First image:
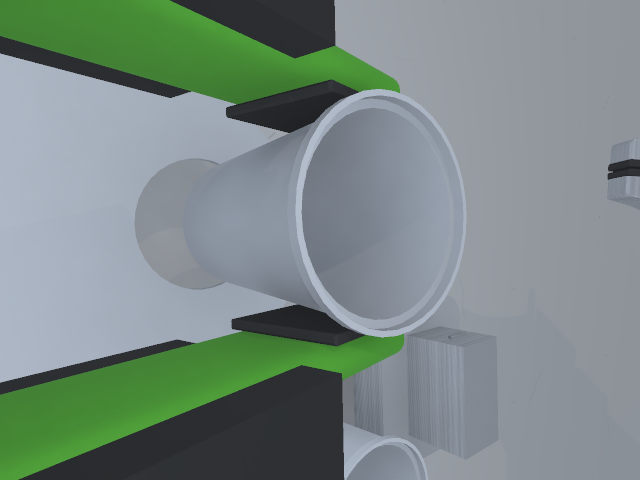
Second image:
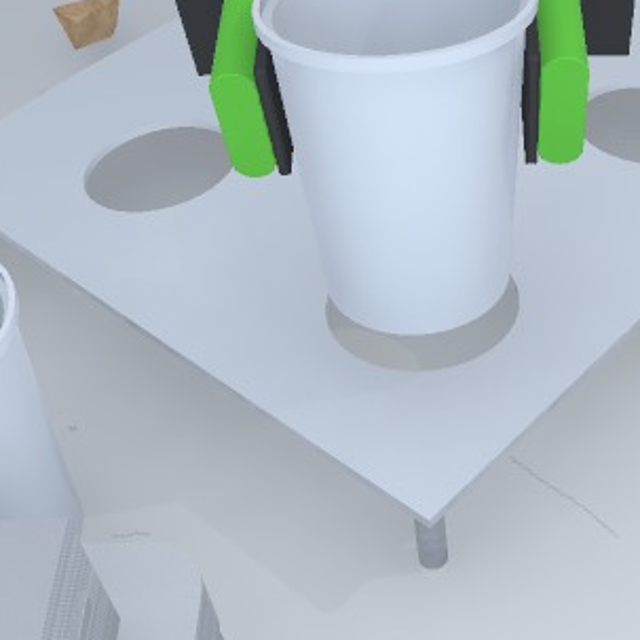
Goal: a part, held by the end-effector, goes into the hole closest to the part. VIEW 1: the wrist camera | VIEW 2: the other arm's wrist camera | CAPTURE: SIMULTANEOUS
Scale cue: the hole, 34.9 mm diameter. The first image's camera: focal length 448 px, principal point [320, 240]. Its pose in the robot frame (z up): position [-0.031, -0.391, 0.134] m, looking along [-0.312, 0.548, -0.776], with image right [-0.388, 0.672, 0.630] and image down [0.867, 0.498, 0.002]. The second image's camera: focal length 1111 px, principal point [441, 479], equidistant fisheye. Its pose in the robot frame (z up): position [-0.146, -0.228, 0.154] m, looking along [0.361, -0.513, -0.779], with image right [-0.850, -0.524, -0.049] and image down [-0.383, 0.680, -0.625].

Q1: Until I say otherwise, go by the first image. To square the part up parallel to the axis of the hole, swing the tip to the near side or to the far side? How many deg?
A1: Near side, 1 degree
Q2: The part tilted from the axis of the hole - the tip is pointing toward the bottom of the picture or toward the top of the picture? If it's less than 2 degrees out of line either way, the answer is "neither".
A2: neither
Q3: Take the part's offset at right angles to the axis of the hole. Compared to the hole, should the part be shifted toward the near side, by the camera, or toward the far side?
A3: Toward the near side, 5.4 mm.
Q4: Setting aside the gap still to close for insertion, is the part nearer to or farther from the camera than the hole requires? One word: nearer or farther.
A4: farther
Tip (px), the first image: [241, 222]
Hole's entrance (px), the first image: [202, 224]
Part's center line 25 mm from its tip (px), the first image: [298, 219]
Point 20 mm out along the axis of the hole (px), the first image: [238, 221]
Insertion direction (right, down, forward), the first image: [-0.63, 0.00, 0.78]
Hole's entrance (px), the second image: [422, 301]
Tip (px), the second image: [417, 272]
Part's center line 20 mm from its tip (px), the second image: [409, 175]
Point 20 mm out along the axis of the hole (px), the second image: [414, 213]
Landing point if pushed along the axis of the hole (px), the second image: [421, 322]
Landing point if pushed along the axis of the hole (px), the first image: [220, 223]
